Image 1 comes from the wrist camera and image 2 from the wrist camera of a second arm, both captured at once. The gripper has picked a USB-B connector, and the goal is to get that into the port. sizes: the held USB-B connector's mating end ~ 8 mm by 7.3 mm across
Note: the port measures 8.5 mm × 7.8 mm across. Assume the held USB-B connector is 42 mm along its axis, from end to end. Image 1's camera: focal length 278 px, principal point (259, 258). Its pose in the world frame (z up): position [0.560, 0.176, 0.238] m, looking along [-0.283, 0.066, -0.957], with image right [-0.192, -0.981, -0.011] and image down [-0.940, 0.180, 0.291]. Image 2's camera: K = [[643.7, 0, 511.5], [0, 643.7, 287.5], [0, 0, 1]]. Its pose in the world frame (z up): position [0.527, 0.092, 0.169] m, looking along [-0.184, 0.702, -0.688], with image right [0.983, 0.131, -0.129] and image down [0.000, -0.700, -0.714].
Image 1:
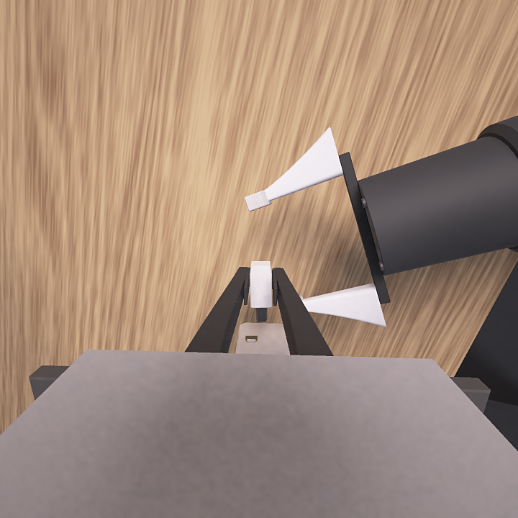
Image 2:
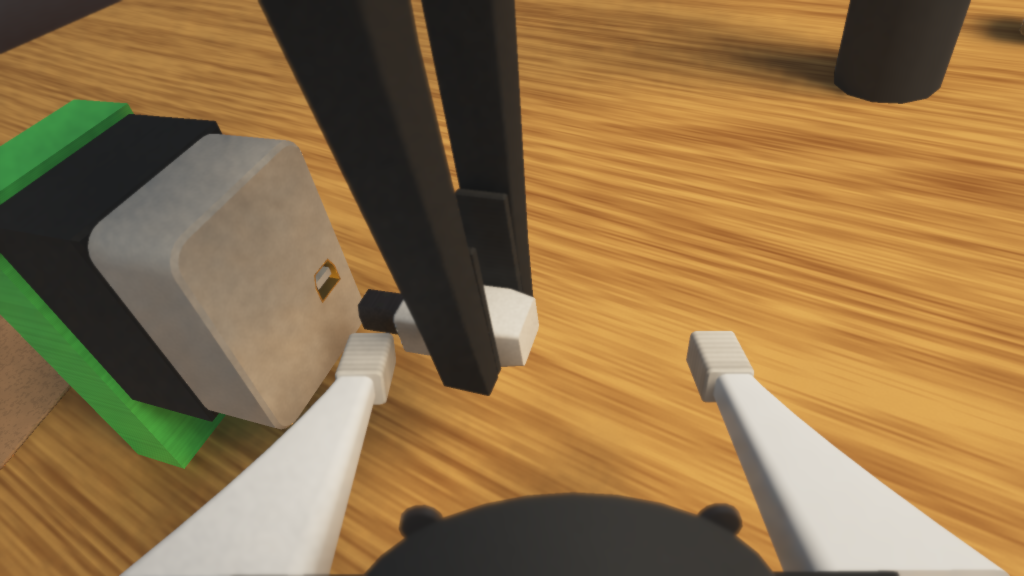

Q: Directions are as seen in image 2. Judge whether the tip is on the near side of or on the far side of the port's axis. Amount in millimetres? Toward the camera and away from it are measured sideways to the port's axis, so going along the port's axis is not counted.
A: Near side, 4.8 mm
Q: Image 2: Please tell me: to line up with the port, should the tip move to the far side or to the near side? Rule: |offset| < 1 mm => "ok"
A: Far side
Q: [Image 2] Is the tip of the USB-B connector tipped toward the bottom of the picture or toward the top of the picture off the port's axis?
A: Down
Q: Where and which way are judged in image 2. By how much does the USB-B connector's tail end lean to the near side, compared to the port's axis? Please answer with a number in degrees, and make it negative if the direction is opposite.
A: -2
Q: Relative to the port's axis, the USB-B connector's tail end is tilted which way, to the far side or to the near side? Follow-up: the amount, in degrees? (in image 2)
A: Far side, 2 degrees
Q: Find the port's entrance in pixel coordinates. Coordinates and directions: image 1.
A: (251, 338)
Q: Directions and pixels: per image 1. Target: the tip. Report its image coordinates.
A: (261, 319)
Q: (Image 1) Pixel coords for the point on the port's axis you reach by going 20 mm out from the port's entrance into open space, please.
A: (251, 314)
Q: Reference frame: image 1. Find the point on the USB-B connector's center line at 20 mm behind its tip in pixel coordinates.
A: (261, 293)
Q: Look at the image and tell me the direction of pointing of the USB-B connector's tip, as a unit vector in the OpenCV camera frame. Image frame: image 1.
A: [0.02, 0.96, 0.29]
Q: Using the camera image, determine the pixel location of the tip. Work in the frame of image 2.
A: (366, 307)
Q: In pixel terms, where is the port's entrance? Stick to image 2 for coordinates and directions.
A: (326, 279)
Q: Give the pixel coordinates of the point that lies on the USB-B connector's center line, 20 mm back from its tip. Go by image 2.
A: (440, 318)
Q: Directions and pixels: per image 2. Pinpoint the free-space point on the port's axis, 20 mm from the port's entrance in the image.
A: (393, 290)
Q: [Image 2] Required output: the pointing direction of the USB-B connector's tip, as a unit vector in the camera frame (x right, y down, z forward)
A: [-0.95, -0.12, 0.30]
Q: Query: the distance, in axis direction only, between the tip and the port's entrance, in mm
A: 16.4 mm
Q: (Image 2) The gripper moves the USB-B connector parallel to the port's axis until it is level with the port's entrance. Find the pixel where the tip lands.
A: (311, 296)
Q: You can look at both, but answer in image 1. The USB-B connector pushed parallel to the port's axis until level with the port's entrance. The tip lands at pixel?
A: (261, 339)
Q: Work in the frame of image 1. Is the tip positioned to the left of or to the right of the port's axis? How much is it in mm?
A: Right, 7.1 mm
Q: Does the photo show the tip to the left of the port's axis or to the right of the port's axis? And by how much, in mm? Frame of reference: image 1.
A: Right, 7.1 mm
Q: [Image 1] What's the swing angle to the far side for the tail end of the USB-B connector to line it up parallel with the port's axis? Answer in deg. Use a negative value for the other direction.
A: 0
